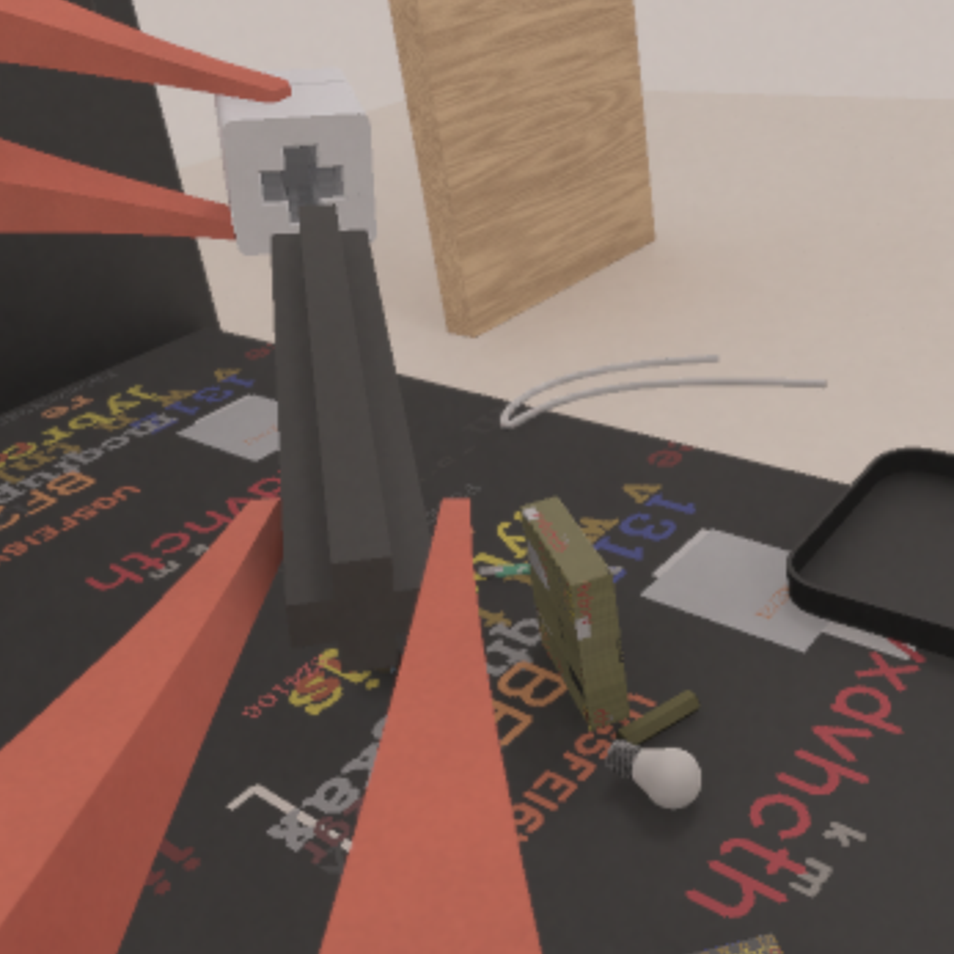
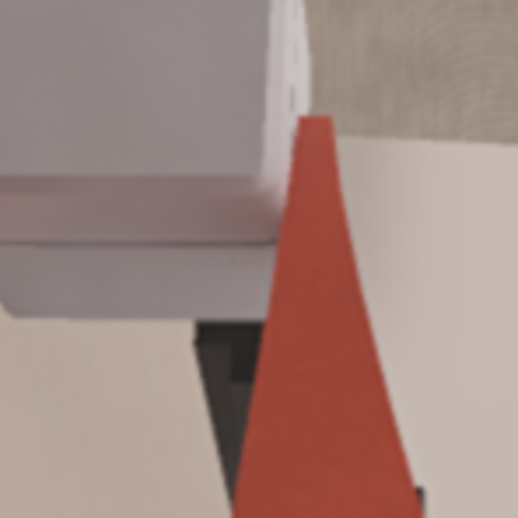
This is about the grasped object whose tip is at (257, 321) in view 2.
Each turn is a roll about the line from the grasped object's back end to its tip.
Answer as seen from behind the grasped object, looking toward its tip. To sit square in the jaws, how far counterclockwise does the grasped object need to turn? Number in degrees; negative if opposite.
2

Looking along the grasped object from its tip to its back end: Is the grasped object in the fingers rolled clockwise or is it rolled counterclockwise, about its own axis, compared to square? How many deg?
2° counterclockwise
